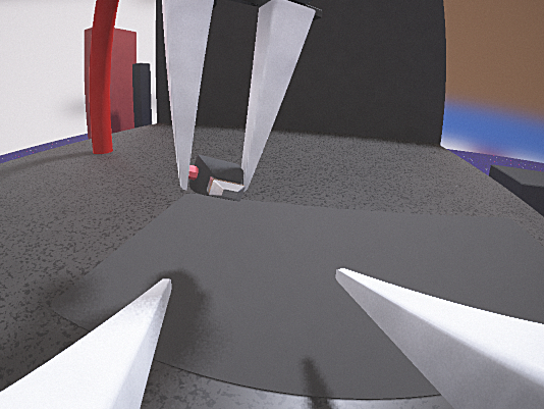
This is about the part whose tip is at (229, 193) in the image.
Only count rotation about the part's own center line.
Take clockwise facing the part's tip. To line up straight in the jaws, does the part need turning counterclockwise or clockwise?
counterclockwise
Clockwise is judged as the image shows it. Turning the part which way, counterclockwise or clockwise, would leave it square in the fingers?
counterclockwise
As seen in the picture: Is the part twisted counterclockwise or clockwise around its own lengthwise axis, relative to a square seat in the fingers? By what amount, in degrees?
10° clockwise
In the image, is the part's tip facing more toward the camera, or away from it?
toward
